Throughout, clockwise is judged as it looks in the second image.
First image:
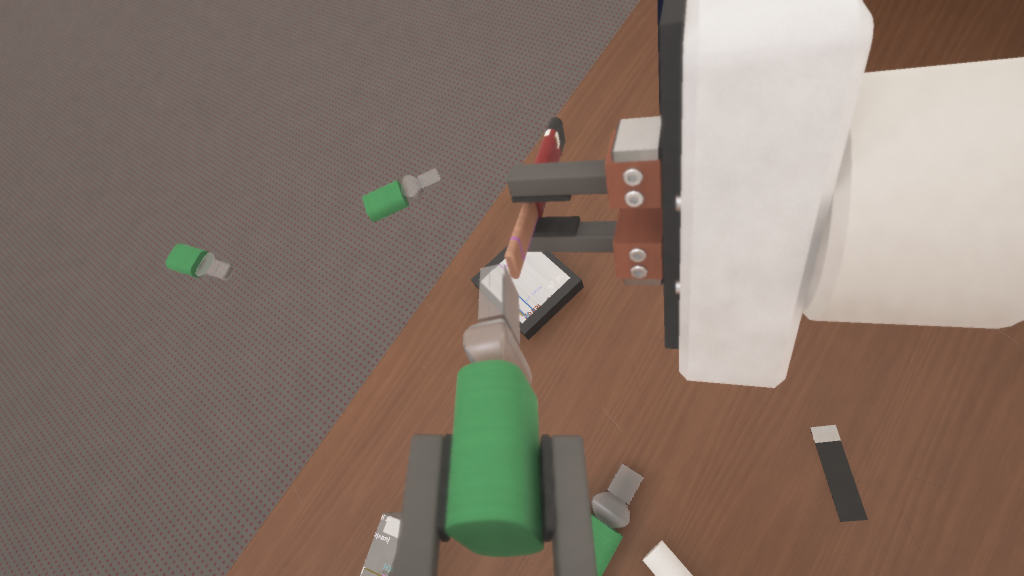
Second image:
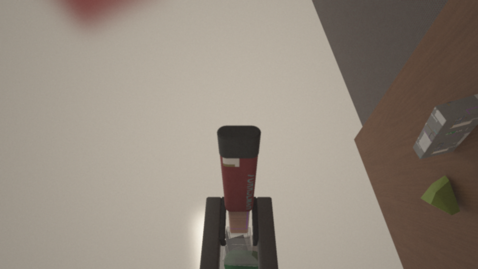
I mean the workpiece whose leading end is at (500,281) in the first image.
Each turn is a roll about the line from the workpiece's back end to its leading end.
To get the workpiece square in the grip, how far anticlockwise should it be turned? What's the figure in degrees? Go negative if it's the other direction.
19
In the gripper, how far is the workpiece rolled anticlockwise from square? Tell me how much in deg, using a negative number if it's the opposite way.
-19
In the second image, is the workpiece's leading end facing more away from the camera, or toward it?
Toward
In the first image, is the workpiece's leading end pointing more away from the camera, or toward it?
Away
